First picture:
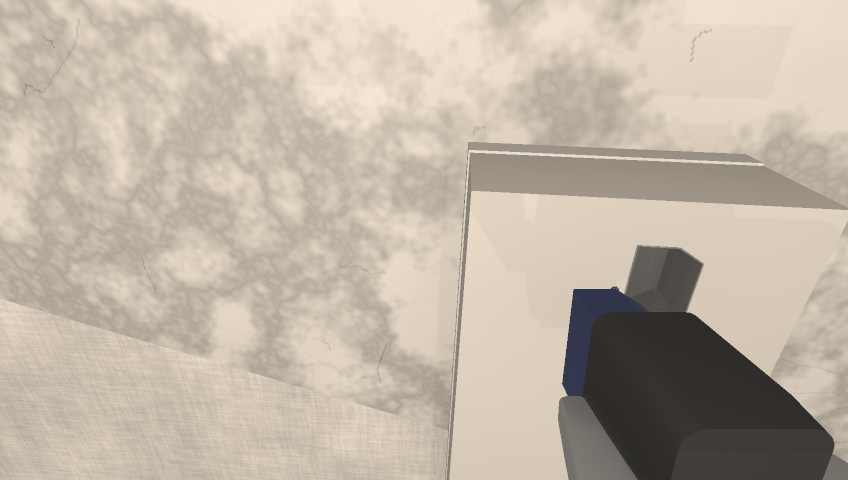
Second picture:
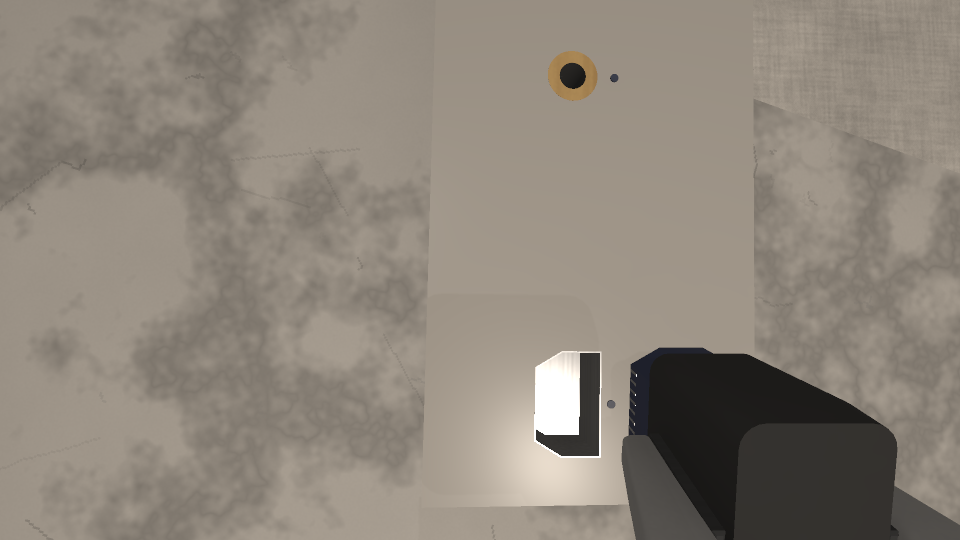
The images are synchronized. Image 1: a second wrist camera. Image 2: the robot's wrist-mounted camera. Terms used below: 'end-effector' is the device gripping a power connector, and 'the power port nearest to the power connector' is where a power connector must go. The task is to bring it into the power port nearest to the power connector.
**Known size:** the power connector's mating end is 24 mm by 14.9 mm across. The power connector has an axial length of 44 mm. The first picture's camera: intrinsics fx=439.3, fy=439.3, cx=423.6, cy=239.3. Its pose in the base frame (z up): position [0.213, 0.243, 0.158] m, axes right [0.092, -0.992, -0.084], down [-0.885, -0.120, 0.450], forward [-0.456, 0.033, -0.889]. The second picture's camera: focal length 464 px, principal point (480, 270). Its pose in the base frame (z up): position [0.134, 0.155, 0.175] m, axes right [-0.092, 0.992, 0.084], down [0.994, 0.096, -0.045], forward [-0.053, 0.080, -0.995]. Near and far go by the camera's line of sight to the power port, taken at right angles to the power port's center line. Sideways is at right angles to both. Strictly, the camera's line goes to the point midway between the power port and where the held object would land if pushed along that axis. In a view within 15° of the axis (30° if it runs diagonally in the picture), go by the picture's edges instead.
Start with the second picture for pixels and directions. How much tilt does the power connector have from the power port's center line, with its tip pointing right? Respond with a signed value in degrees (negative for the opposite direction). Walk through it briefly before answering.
Tip at (664, 402)
30 mm back along its center line: (743, 478)
If it were straight, that would be at (760, 450)
The difference has a component of 16.0 px left
At about 6.38 px/mm, that's 16.0 / 6.38 = 2.5 mm
Its back end leans asin(2.5 / 30) = 5° that way, so its tip points right
Final answer: 5
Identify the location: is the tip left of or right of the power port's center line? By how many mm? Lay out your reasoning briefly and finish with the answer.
Tip at (664, 402), power port at (568, 404)
Gap along the axis ≈ 14.2 mm
Pushed straight in, it lands at (636, 388)
Its miss has a component of 68.2 px right
Scale that way ≈ 4.03 px/mm
Offset = 68.2 / 4.03 = 16.9 mm
Final answer: right, 16.9 mm
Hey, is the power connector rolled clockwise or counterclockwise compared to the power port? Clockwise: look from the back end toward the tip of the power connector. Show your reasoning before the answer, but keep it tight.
Across its tip, its midline runs from (662, 456) to (666, 347)
Matched to the power port, that would run from (660, 456) to (667, 347)
So it's rolled about 2° counterclockwise
Final answer: counterclockwise
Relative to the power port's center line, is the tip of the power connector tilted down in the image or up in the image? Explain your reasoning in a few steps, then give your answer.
Tip at (664, 402)
30 mm back along its center line: (743, 478)
If it were straight, that would be at (760, 450)
The difference has a component of 28.8 px down in the image
At about 6.86 px/mm, that's 28.8 / 6.86 = 4.2 mm
Its back end leans asin(4.2 / 30) = 8° that way, so its tip points up in the image
Final answer: up
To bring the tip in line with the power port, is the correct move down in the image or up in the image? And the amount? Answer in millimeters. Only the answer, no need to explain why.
down, 3.4 mm
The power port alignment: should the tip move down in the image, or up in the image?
down
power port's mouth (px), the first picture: (658, 292)
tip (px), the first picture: (600, 337)
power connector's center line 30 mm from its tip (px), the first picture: (673, 439)
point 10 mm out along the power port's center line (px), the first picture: (676, 317)
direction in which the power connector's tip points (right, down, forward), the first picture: [0.00, -0.32, 0.95]
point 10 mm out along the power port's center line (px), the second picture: (580, 415)
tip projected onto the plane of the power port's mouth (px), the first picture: (585, 301)
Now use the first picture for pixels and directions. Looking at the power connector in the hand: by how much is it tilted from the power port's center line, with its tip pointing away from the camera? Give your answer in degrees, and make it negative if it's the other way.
4
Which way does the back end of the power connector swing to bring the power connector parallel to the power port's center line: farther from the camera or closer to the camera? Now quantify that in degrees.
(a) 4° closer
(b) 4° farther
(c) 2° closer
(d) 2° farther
b
